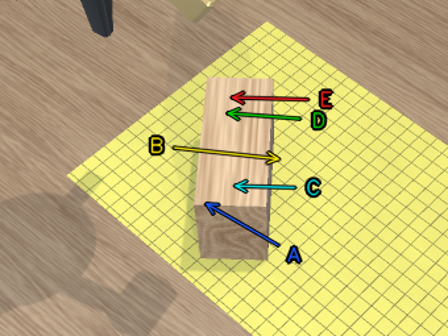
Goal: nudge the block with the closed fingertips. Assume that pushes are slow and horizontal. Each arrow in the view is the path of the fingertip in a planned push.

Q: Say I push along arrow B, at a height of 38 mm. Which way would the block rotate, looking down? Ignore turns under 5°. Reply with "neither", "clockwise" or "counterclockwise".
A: clockwise
